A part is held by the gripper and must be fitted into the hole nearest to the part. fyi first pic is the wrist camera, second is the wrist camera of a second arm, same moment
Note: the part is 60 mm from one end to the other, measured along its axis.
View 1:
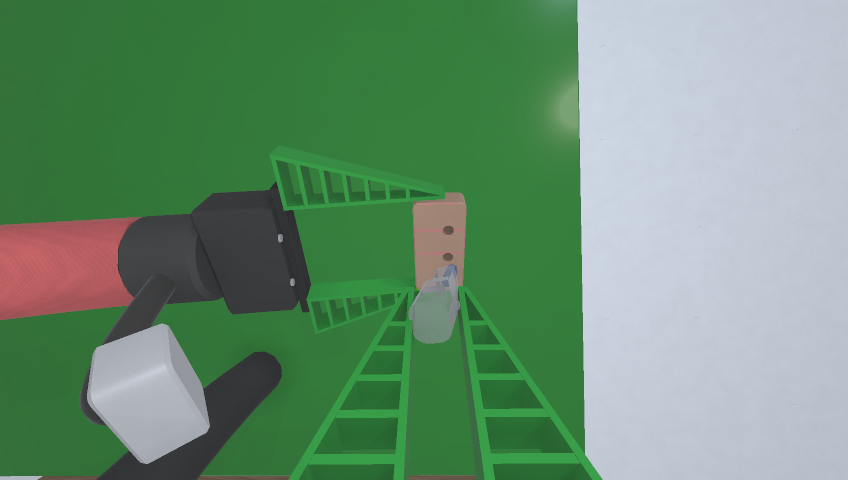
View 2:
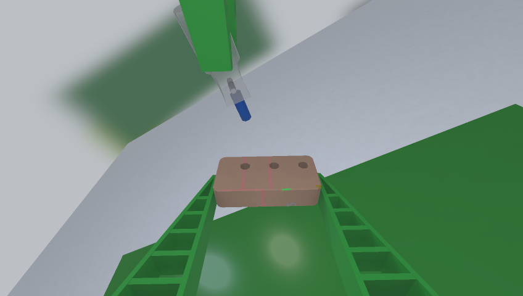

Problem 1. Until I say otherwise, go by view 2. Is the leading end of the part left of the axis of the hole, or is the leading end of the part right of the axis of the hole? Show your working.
Tip at (246, 117), hole at (245, 165)
Gap along the axis ≈ 37.9 mm
Pushed straight in, it lands at (249, 165)
Its miss has a component of 4.7 px right
Scale that way ≈ 1.43 px/mm
Offset = 4.7 / 1.43 = 3.3 mm
So: right

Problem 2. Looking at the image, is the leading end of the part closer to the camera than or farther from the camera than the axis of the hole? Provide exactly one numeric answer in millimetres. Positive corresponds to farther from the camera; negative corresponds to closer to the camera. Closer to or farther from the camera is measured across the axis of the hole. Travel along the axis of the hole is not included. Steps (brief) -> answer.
View 2: tip at (246, 117), hole at (245, 165)
View 1: tip at (452, 269), hole at (448, 230)
Let g be the gap along the axis, d the offset away from view 2's camera, and s the offset to the right in view 2
s ≈ 3.3 mm
In view 2 it looks 28.2 mm out along the axis: 0.75 g + 0.66 d - 0.01 s = 28.2
In view 1 it looks -0.4 mm across the axis (right is positive): 1.0 d - 0.02 s = -0.4
Solving: g = 37.9 mm, d = -0.3 mm
So: -0.3

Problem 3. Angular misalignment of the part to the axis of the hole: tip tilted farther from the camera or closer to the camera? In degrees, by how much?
farther, 11°

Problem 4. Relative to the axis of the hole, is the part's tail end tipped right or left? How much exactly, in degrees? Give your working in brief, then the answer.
Tip at (246, 117)
30 mm back along its center line: (226, 72)
If it were straight, that would be at (242, 65)
The difference has a component of 17.0 px left
At about 2.02 px/mm, that's 17.0 / 2.02 = 8.4 mm
Its tail end leans asin(8.4 / 30) = 16° that way, so its tip points right
So: left, 16°
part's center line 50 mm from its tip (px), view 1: (435, 310)
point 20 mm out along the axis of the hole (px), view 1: (450, 246)
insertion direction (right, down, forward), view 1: [0.01, -0.51, 0.86]
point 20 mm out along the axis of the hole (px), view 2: (243, 142)
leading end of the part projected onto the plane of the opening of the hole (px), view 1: (448, 235)
